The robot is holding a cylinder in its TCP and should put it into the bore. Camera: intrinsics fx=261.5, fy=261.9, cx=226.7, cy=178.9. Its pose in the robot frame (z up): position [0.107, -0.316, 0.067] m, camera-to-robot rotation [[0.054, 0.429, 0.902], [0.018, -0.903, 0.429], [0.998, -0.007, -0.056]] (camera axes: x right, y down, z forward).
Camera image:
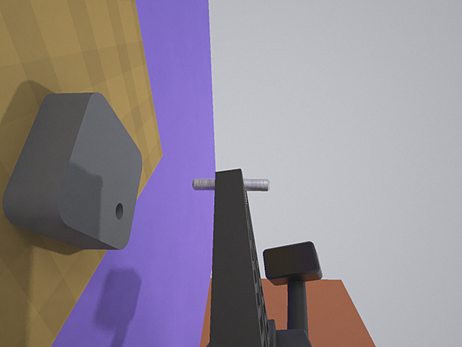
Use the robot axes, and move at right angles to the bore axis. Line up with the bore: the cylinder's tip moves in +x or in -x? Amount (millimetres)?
+x, 1 mm

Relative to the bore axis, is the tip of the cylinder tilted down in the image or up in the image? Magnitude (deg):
Up, 1°

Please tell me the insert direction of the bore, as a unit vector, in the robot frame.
[0.00, 0.00, -1.00]

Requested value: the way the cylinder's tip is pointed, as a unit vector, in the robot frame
[0.01, 0.02, -1.00]

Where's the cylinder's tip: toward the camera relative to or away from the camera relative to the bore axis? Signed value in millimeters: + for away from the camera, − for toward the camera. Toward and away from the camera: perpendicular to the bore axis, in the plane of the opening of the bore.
+3

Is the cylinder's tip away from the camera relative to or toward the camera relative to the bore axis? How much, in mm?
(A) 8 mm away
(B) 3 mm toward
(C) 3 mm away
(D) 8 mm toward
C

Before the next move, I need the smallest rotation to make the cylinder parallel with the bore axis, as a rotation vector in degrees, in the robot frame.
[-1, 1, 0]
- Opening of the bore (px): [119, 211]
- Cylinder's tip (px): [193, 184]
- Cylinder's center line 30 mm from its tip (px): [264, 185]
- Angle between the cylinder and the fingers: 84°
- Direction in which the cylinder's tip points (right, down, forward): [-1.00, -0.01, 0.08]
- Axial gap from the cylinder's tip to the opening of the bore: 30 mm
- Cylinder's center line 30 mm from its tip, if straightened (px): [264, 183]
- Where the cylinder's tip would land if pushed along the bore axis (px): [123, 184]
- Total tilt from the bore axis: 2°
